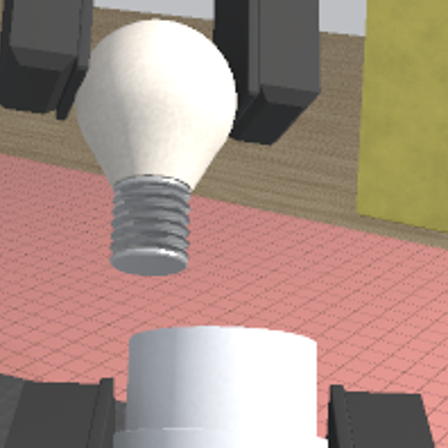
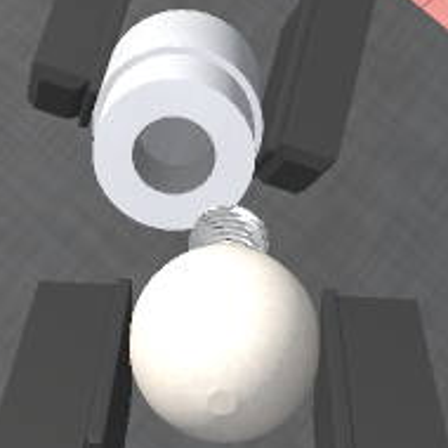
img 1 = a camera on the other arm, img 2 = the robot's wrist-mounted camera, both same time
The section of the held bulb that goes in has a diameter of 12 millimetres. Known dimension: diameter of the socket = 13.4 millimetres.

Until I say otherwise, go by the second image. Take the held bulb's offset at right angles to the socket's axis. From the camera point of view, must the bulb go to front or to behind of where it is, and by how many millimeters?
To front, 7.7 mm
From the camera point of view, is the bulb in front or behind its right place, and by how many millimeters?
Behind, 7.7 mm
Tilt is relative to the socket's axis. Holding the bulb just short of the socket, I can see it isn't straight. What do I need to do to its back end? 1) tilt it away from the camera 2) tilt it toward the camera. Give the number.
2
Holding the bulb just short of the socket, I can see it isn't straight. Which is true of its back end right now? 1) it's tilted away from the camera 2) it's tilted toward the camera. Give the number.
1
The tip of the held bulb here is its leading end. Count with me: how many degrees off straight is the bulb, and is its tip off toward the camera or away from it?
4 degrees, toward the camera.
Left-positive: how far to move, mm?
9.4 mm
